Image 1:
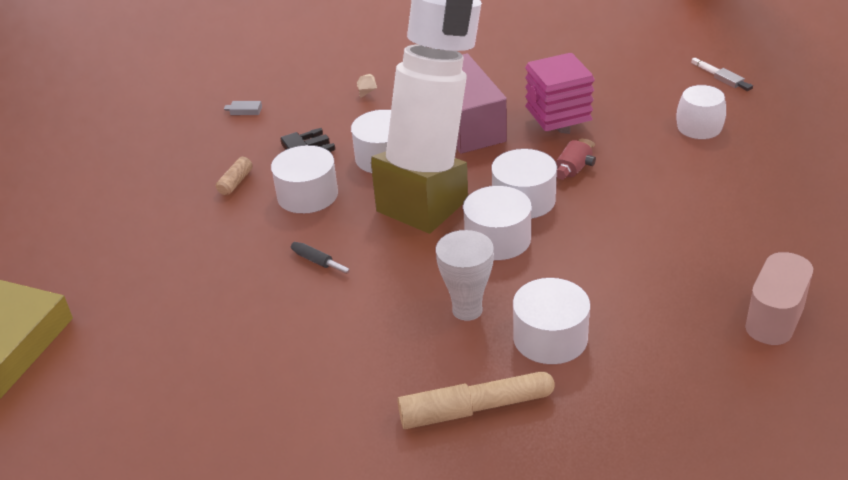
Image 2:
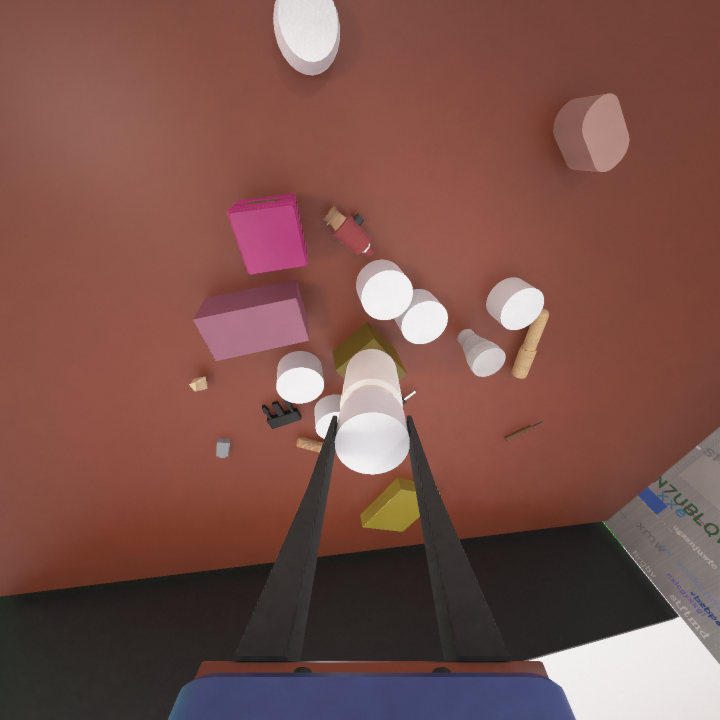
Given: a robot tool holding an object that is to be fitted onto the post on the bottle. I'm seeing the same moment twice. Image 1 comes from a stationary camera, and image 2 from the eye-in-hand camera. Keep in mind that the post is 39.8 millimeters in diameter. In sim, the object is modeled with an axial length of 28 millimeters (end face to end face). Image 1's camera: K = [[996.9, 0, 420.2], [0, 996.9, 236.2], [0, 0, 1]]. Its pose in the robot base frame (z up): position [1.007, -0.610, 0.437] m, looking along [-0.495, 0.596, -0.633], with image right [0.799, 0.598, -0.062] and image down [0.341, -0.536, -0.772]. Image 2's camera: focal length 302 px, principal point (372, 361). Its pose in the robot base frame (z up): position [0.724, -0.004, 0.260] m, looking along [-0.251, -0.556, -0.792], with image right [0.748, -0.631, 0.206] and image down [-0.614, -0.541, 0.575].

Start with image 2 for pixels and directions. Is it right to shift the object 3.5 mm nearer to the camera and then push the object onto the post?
Not yet. That move goes the wrong way. Shift the object 3.5 mm further from the camera. Then guide it straight on.
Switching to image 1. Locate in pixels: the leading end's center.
(440, 40)
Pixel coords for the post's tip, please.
(434, 52)
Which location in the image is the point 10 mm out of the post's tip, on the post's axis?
(436, 37)
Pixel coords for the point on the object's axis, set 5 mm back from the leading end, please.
(441, 33)
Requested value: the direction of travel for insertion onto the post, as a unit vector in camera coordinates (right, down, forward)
[-0.13, 0.90, 0.42]
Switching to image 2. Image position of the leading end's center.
(371, 418)
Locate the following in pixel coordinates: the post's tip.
(371, 416)
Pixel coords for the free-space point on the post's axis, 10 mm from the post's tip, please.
(371, 424)
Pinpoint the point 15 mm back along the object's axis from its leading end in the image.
(372, 431)
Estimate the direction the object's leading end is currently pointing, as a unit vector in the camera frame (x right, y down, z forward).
[-0.02, -0.38, 0.93]
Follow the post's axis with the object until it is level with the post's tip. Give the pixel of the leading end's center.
(371, 412)
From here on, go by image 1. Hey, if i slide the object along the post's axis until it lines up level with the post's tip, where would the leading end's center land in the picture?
(439, 52)
